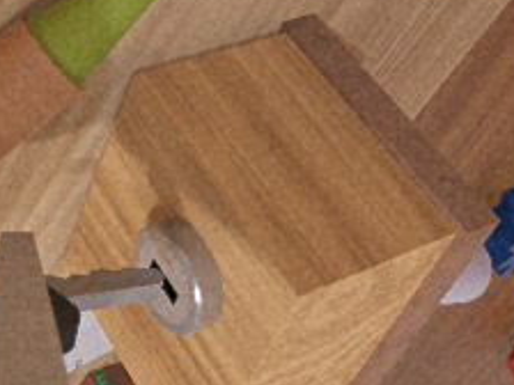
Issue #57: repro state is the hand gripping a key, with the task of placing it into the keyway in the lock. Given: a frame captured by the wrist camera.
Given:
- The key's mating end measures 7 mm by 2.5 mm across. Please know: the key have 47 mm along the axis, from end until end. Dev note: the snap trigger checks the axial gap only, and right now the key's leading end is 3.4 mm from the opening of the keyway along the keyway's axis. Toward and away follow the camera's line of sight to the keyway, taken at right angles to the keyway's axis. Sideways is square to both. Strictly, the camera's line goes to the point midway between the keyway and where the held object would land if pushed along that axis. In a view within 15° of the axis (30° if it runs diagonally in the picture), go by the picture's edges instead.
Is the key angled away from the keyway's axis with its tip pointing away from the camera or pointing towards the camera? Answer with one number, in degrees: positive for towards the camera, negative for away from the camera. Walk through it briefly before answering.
If it were straight, the key would be seen about 60° from end-on
It's seen about 45° from end-on
Its back end leans 60 - 45 = 15° towards the camera, so its tip points away from the camera
Final answer: -15
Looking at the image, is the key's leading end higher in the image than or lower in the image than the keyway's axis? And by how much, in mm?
0.6 mm higher
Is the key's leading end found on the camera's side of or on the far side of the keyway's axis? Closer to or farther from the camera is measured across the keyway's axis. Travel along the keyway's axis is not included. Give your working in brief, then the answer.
Tip at [158, 278], keyway at [163, 281]
Gap along the axis ≈ 3.4 mm
Pushed straight in, it lands at [176, 272]
Its miss has a component of 14.9 px towards the camera
Scale that way ≈ 3.33 px/mm
Offset = 14.9 / 3.33 = 4.5 mm
Final answer: camera's side
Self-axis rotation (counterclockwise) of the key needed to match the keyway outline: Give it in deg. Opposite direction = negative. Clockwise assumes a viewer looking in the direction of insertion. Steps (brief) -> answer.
Across its tip, its midline runs from [156, 286] to [159, 270]
Matched to the keyway, that would run from [153, 284] to [162, 273]
So it's rolled about 27° counterclockwise
Final answer: -27
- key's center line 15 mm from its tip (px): [84, 289]
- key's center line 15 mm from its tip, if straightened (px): [74, 310]
